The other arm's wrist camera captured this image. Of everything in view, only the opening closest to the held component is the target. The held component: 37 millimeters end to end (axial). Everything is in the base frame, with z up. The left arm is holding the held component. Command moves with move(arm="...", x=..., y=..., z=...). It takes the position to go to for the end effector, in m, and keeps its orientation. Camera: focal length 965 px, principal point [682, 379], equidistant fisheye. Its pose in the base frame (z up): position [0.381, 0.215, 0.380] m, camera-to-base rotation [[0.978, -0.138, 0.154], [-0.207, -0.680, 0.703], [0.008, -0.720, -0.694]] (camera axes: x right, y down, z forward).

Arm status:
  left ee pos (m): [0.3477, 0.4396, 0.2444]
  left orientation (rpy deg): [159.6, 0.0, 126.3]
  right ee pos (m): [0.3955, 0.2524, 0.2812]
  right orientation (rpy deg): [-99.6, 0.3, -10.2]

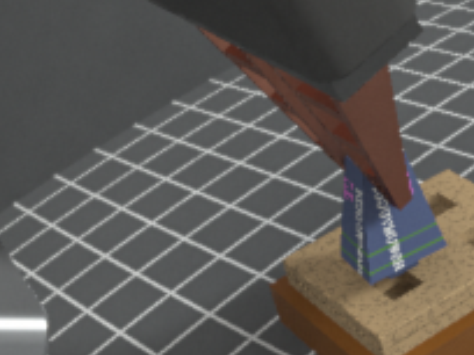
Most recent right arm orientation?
[-99.6, 0.3, -10.2]
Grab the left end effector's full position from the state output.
[0.3477, 0.4396, 0.2444]
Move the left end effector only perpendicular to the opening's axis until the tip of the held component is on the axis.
move(arm="left", x=0.3477, y=0.4348, z=0.2444)
